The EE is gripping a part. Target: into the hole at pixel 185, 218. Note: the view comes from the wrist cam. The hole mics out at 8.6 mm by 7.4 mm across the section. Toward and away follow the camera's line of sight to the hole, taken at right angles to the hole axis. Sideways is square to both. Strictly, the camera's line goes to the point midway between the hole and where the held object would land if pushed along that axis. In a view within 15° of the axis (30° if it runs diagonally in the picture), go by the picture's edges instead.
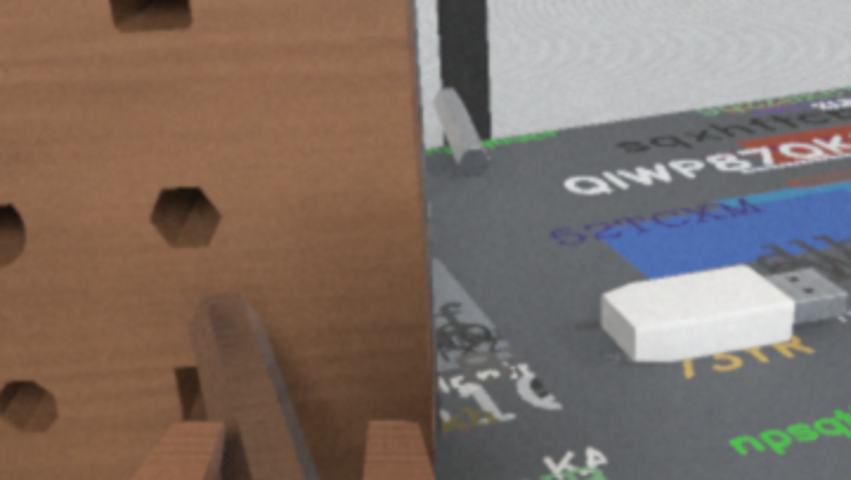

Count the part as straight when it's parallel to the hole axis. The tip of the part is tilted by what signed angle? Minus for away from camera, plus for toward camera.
-9°
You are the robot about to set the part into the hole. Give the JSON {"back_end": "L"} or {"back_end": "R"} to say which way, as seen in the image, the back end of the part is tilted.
{"back_end": "R"}
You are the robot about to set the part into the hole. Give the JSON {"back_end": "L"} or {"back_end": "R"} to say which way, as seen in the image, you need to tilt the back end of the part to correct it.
{"back_end": "L"}
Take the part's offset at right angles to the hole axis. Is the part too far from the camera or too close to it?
Too far from the camera, by 8.1 mm.
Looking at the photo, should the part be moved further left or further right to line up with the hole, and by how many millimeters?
Further left, 8.7 mm
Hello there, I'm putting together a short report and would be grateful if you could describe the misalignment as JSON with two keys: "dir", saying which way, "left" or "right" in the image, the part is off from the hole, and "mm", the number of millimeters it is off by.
{"dir": "right", "mm": 8.7}
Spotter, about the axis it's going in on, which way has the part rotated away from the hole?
Clockwise
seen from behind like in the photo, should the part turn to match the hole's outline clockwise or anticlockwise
anticlockwise
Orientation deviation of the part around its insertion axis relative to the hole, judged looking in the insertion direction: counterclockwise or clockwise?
clockwise
